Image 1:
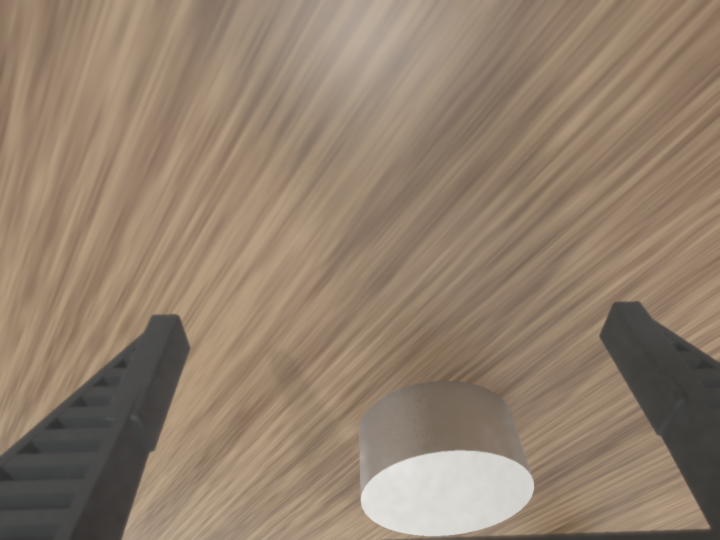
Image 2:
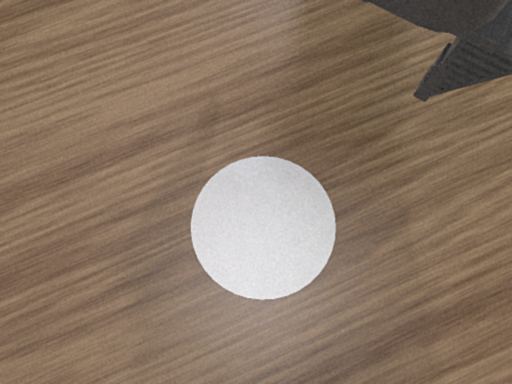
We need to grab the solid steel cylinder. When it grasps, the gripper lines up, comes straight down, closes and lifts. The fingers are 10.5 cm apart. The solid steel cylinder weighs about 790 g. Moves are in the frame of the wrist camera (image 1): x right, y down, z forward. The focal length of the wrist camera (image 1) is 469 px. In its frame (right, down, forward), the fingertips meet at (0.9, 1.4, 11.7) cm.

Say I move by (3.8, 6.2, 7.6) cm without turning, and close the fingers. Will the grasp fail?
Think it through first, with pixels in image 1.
Open fingertips: (346, 457) and (600, 449)
Their height above the table: 1.2 cm
Way in: clear.
The fingers overlap it by 1.7 cm from their tips.
Width at the pads: 6.5 cm
Once gripped, the pads press on it head-on.
Weight: about 790 g
Center of mass: (440, 461), 0.2 cm horizontally from the middle of where it's gripped
The pads can hold that.
Answer: No.
